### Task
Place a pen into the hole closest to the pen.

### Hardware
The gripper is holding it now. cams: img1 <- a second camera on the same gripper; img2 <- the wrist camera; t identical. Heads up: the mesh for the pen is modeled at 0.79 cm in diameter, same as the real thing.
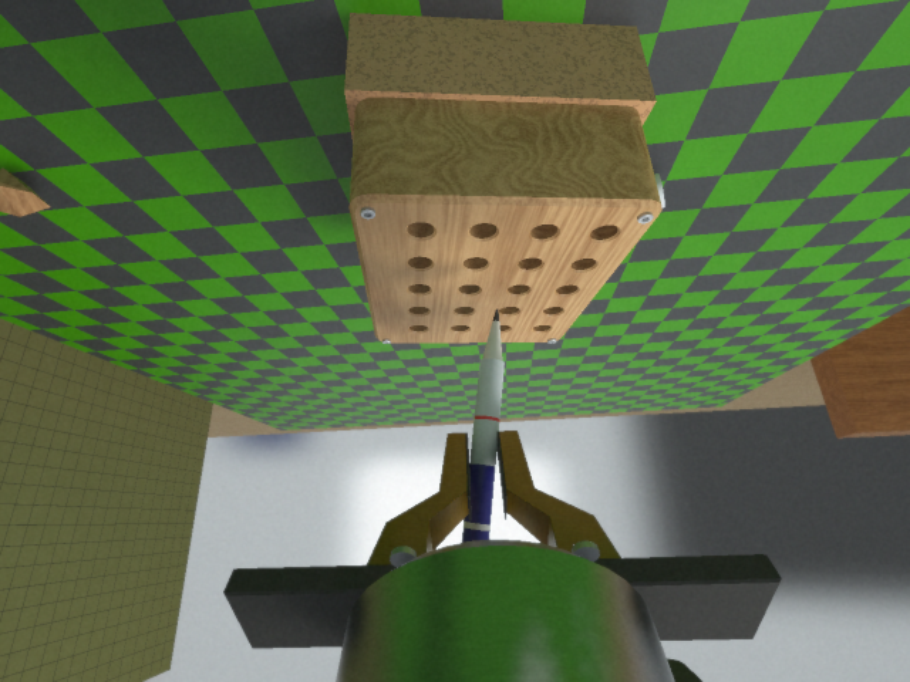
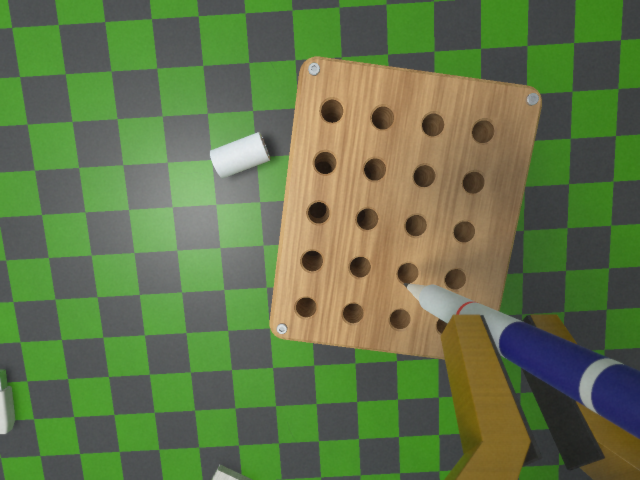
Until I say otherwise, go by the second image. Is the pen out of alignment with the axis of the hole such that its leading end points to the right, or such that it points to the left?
Left
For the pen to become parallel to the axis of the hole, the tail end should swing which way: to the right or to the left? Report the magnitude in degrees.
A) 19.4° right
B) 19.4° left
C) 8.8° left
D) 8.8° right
C
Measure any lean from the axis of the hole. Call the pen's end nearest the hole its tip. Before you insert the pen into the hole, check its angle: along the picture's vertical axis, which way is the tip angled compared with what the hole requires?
Down
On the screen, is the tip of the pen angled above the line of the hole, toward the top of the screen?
No
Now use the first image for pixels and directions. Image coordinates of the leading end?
(497, 309)
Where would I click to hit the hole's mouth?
(475, 264)
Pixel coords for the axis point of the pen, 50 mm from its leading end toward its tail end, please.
(482, 463)
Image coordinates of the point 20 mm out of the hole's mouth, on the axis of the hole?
(478, 317)
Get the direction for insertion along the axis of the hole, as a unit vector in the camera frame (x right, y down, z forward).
[-0.03, -0.93, 0.37]
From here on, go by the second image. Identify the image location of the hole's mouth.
(408, 273)
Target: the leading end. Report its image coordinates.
(404, 284)
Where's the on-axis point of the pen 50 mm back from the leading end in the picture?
(514, 340)
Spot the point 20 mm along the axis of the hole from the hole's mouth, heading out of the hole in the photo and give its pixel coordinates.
(425, 287)
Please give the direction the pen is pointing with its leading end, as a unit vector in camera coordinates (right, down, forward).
[-0.15, -0.07, 0.99]
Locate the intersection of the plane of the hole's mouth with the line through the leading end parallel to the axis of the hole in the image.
(392, 272)
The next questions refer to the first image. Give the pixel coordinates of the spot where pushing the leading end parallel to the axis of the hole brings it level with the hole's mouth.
(493, 264)
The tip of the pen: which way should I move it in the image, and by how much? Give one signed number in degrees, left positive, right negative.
8.9°
